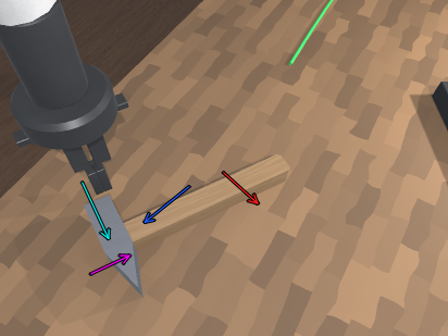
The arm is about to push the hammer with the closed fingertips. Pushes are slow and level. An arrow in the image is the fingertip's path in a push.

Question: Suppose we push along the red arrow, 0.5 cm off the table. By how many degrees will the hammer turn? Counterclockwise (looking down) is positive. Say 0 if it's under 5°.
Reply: -18
